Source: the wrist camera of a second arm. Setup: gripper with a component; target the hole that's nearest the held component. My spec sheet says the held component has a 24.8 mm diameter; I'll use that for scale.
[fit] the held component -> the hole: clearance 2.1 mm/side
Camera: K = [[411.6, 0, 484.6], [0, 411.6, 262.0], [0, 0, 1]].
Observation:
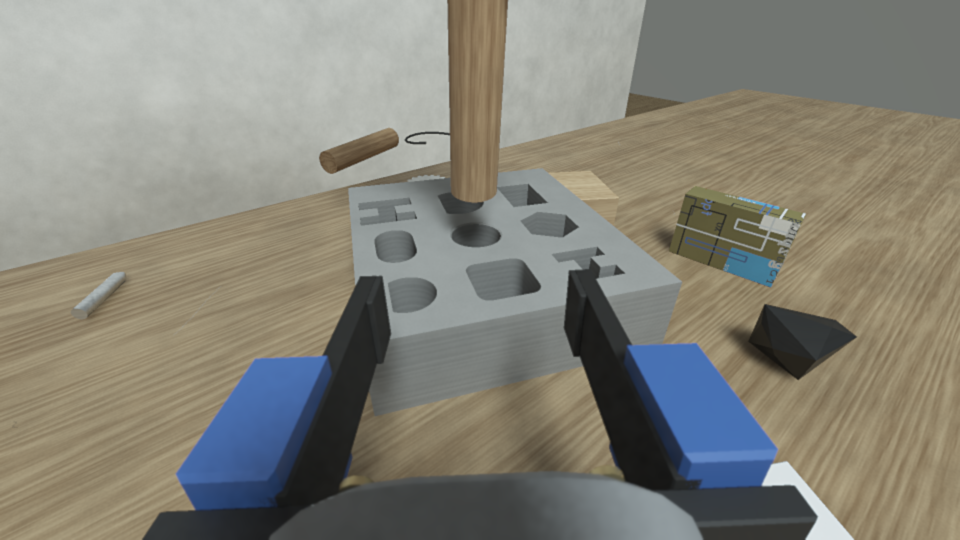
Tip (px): [473, 190]
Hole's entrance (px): [476, 234]
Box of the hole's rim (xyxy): [451, 223, 500, 246]
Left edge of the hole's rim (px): [451, 234]
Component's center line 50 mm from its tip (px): [475, 94]
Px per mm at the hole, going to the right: 1.7
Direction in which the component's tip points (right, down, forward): [-0.04, 0.78, 0.63]
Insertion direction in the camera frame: [-0.01, 0.84, 0.54]
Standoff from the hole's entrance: 29 mm
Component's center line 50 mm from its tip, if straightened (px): [473, 91]
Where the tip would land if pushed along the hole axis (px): [474, 237]
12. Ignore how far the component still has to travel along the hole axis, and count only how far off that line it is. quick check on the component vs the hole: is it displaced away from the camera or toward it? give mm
toward the camera, 3 mm
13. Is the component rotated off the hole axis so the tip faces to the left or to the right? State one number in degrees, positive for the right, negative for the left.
-1.4
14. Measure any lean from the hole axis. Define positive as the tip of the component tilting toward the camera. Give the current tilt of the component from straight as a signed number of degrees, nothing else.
-6.5
